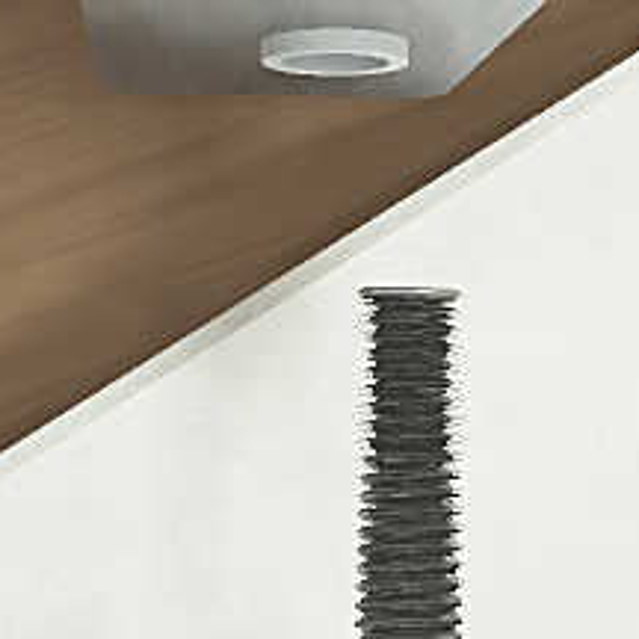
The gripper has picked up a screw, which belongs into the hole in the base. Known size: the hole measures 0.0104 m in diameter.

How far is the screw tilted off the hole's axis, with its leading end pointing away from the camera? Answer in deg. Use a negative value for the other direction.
0

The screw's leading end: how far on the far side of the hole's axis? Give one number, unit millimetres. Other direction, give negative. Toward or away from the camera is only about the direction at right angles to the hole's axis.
-3.5

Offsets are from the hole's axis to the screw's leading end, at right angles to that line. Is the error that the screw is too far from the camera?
No

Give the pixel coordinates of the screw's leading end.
[411, 289]

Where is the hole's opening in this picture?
[335, 63]

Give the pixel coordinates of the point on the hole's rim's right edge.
[389, 63]

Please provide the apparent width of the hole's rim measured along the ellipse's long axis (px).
109

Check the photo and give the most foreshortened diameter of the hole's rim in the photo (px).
19

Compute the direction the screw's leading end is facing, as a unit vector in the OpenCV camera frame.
[0.02, -0.99, 0.12]

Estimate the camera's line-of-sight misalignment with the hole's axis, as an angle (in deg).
80

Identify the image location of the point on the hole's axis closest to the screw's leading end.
[333, 289]

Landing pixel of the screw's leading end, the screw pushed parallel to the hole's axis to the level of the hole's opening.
[411, 56]
